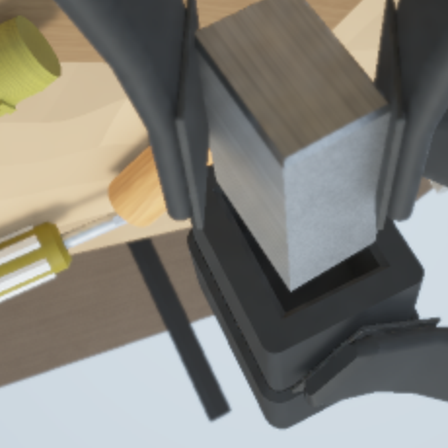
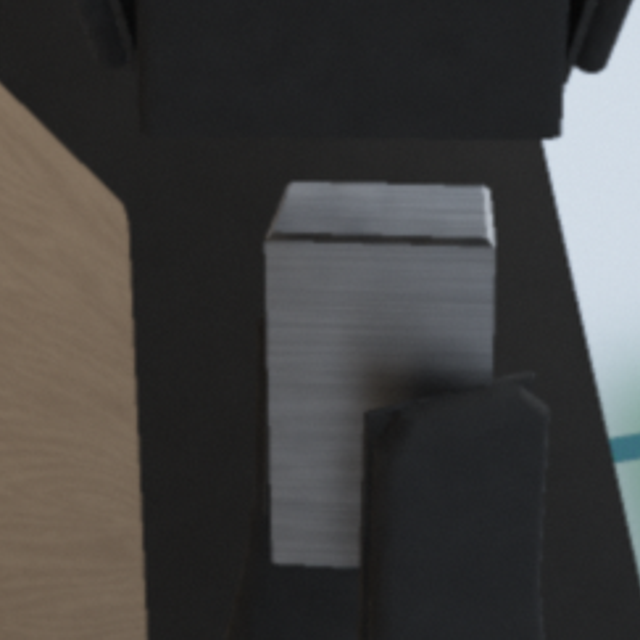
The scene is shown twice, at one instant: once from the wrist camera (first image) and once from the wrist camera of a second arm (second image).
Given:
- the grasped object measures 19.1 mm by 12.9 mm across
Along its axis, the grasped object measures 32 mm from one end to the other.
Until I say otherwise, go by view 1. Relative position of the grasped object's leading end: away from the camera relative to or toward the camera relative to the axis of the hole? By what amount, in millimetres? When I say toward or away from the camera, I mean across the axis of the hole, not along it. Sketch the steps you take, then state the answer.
View 1: tip at [294, 212], hole at [298, 226]
View 2: tip at [383, 208], hole at [351, 92]
Let g be the gap along the axis, d the offset away from view 1's camera, and s the offset to the right in view 1
s ≈ -0.6 mm
In view 1 it looks 1.9 mm out along the axis: 0.46 g + 0.89 d = 1.9
In view 2 it looks 10.1 mm out along the axis: 0.96 g + 0.11 d + 0.24 s = 10.1
Solving: g = 11.1 mm, d = -3.6 mm
Final answer: toward, 3.6 mm
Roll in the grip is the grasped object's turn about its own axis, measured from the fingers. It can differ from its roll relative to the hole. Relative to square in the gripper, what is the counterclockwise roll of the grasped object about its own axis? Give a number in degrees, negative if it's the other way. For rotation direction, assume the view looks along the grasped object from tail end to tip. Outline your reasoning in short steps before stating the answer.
Across its tip, its midline runs from [256, 233] to [330, 191]
Square in the fingers, that would run from [250, 212] to [338, 211]
So it's rolled about 32° counterclockwise
Final answer: 32
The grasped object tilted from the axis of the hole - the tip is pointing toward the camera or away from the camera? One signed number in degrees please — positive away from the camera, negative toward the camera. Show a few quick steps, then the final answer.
If it were straight, the grasped object would be seen about 28° from end-on
It's seen about 27° from end-on
Its tail end leans 28 - 27 = 1° toward the camera, so its tip points away from the camera
Final answer: 1
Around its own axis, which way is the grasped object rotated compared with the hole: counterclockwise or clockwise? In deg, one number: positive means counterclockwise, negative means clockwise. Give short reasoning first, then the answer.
Across its tip, its midline runs from [256, 233] to [330, 191]
Matched to the hole, that would run from [254, 230] to [332, 194]
So it's rolled about 5° counterclockwise
Final answer: 5
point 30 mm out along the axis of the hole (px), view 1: [295, 107]
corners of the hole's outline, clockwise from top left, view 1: [220, 191], [310, 151], [380, 263], [285, 310]
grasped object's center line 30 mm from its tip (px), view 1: [288, 76]
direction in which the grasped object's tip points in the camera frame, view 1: [0.01, 0.49, 0.87]
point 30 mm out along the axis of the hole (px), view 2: [348, 416]
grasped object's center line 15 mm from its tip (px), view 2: [383, 363]
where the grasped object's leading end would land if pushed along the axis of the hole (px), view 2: [385, 86]
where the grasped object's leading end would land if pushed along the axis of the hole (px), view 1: [295, 248]
